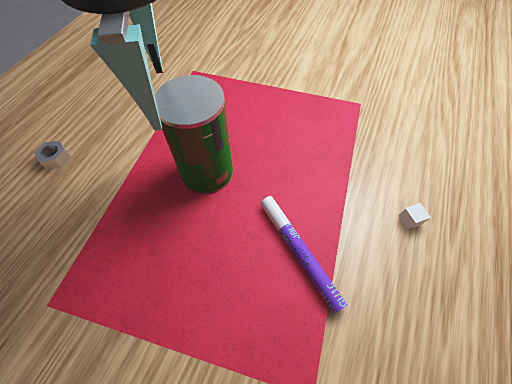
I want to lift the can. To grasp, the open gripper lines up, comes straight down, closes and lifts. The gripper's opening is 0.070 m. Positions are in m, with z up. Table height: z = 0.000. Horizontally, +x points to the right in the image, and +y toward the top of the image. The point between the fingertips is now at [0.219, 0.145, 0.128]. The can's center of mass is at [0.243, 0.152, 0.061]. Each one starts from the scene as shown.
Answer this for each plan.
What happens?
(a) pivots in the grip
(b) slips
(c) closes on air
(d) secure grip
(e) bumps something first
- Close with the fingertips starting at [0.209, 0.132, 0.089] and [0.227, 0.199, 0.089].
b
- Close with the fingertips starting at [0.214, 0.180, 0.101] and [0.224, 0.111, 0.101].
b
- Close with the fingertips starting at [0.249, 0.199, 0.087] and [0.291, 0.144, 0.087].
b
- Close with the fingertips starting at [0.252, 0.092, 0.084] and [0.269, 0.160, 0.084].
e
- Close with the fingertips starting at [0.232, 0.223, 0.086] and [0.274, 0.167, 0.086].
e
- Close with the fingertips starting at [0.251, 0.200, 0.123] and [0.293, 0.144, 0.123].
c
